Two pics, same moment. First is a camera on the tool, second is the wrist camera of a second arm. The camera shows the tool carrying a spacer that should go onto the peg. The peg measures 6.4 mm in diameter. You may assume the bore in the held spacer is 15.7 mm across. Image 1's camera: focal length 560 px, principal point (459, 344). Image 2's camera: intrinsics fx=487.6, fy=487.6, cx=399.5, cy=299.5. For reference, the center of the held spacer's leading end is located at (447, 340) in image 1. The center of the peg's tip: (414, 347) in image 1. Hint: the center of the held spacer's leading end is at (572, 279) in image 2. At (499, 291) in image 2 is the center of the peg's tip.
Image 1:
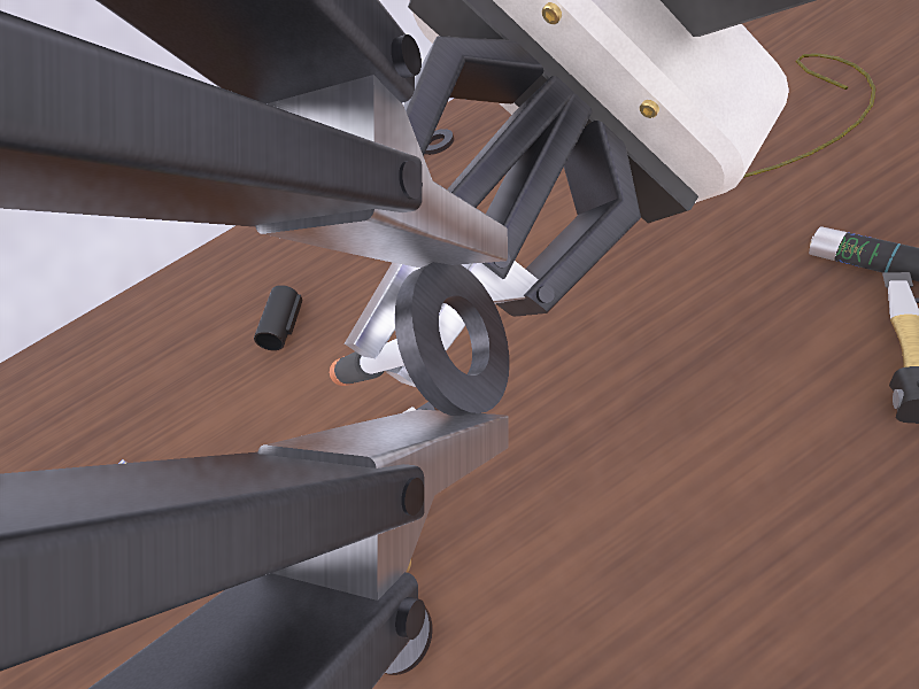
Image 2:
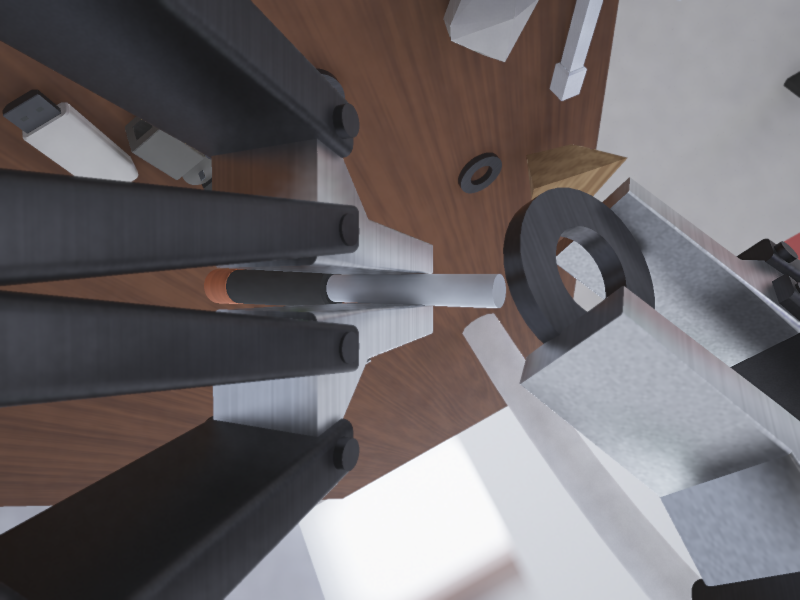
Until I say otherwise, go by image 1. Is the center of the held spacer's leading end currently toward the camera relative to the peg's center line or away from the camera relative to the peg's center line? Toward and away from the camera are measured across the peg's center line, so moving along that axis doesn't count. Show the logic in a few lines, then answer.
Image 1: leading end at (447, 340), peg at (414, 347)
Image 2: leading end at (572, 279), peg at (499, 291)
Let g be the gap along the axis, d the offset away from image 1's camera, and s the offset downward in image 1
s ≈ 1.0 mm
In image 1 it looks 6.5 mm out along the axis: 0.31 g + 0.95 d - 0.01 s = 6.5
In image 2 it looks 12.0 mm out along the axis: 0.93 g - 0.3 d + 0.23 s = 12.0
Solving: g = 13.5 mm, d = 2.5 mm
So: Away

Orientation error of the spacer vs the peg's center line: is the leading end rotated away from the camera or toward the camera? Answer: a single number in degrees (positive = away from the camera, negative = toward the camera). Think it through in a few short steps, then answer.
If it were straight, the spacer would be seen about 22° from end-on
It's seen about 55° from end-on
Its tail end leans 55 - 22 = 33° away from the camera, so its leading end points toward the camera
So: -33

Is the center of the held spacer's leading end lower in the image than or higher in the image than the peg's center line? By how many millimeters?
1.0 mm lower

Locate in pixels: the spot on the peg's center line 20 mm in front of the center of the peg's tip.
(446, 335)

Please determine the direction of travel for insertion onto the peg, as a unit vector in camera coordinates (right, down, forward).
[-0.37, 0.11, 0.92]

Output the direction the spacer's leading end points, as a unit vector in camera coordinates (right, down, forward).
[-0.79, 0.25, 0.56]

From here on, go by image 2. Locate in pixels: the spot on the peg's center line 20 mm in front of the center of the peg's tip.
(614, 293)

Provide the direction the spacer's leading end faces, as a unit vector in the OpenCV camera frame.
[-0.46, 0.30, 0.83]

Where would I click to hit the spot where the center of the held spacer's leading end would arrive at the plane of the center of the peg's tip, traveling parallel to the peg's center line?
(496, 279)

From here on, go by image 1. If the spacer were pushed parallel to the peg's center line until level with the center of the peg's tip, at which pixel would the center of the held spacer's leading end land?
(425, 348)
